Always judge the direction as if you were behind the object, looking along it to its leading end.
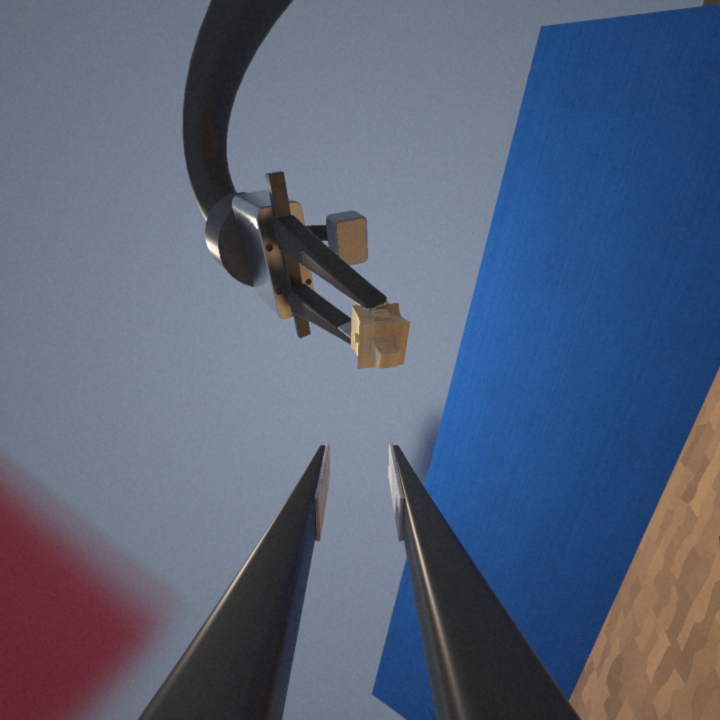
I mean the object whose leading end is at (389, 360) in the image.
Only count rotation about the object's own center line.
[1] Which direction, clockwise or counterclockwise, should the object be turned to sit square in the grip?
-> Clockwise
